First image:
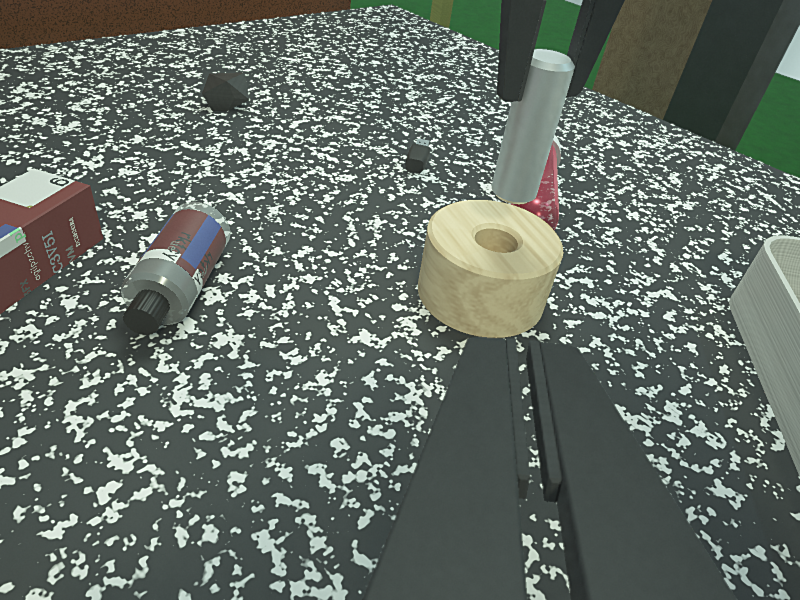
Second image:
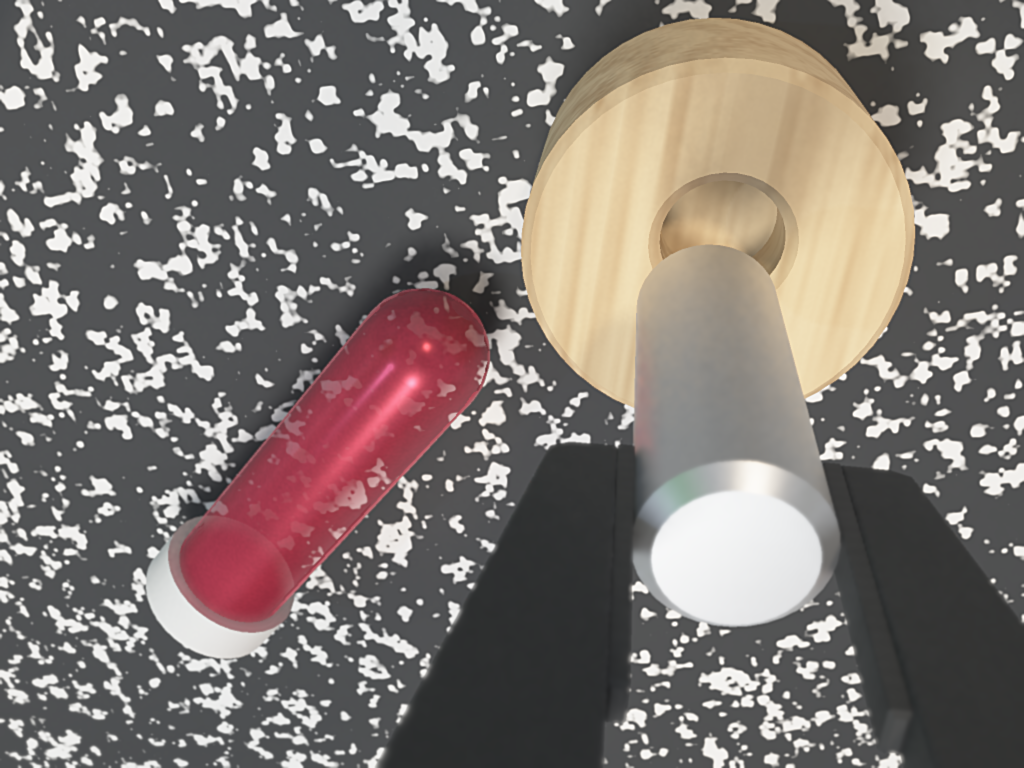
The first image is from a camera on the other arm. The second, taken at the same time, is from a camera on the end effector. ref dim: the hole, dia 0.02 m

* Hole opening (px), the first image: [497, 237]
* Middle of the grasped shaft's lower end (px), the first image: [512, 194]
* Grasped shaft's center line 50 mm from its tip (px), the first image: [543, 79]
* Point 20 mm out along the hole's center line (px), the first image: [507, 199]
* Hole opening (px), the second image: [722, 244]
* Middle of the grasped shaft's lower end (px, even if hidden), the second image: [705, 304]
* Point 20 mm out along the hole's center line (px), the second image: [731, 295]
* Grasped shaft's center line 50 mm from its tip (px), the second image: [729, 506]
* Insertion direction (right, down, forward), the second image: [0.11, -0.48, 0.87]
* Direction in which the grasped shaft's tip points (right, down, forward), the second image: [0.11, -0.48, 0.87]
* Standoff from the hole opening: 21 mm
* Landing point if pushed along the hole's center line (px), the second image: [699, 250]
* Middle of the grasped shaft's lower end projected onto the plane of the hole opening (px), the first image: [502, 234]
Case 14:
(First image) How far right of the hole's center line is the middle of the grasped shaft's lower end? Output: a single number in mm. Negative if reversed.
2
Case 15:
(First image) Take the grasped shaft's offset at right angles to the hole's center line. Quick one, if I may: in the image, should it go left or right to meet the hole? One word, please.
left
